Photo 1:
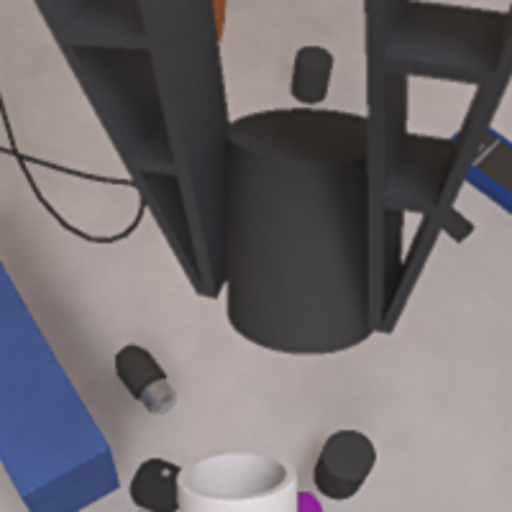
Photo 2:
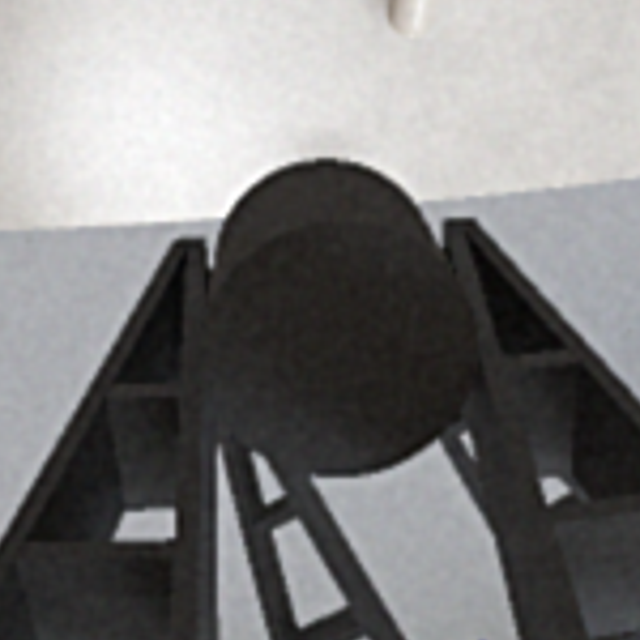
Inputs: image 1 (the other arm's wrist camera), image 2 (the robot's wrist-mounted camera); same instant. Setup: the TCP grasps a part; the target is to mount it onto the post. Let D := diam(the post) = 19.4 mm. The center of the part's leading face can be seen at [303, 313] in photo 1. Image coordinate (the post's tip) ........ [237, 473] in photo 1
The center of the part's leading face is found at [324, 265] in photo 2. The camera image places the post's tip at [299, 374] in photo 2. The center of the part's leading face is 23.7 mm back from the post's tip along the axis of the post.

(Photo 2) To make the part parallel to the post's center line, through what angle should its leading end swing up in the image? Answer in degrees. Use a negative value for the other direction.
-15
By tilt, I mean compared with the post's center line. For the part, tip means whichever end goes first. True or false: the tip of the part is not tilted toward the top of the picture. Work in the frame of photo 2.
False
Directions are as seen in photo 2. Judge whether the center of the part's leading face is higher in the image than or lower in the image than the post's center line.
higher
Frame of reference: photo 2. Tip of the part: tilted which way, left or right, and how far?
9° to the left
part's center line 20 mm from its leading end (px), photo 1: [308, 200]
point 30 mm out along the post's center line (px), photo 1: [231, 290]
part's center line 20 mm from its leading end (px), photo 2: [334, 317]
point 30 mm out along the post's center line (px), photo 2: [264, 396]
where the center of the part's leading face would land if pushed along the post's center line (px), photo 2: [344, 265]
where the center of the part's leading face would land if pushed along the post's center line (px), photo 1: [303, 445]
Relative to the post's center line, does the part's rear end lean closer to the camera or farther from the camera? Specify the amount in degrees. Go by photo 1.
17° closer
